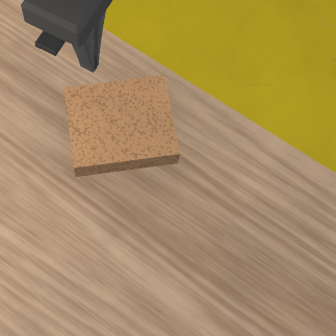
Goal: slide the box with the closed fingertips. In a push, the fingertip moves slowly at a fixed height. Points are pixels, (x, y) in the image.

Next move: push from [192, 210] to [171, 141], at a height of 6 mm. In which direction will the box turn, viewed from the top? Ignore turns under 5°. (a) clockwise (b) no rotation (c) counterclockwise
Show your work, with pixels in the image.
In the image, it goes mostly up.
The center of mass is at [120, 125].
The push's line passes right of the center of mass.
Pushing up, right of the center of mass, turns it counterclockwise.
Answer: c
